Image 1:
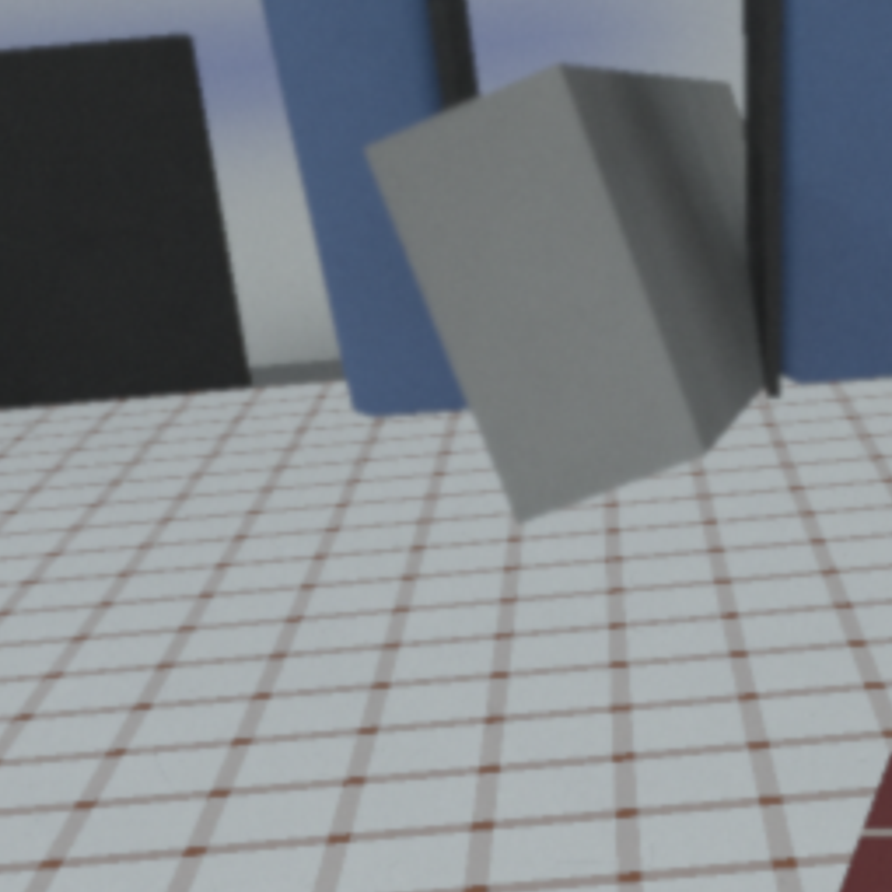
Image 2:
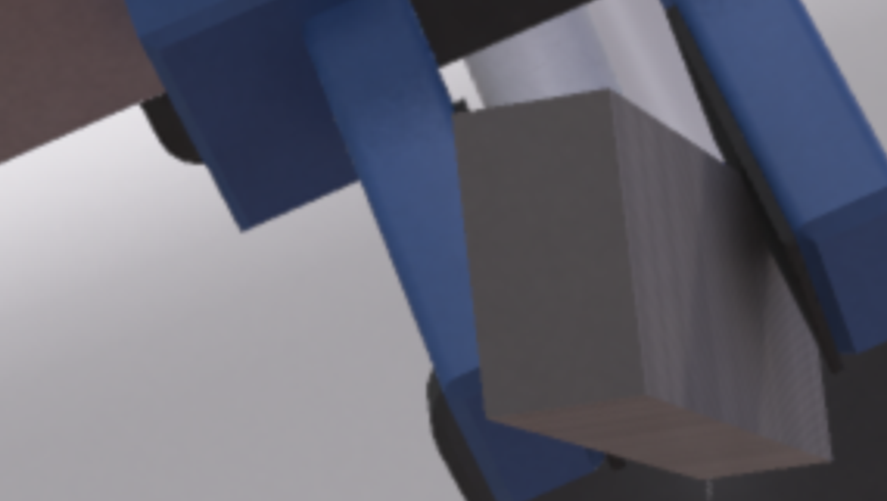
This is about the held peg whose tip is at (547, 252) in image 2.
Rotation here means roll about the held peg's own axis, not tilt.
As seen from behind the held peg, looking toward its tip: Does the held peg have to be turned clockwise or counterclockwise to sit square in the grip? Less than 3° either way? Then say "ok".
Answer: clockwise
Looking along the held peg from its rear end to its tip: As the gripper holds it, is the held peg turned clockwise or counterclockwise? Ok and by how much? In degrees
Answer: 17° counterclockwise
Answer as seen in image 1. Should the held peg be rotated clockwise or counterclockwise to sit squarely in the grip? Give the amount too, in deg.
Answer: 17° clockwise
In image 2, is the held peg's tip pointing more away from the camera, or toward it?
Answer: toward
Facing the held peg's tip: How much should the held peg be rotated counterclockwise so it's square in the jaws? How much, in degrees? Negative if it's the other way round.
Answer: 17
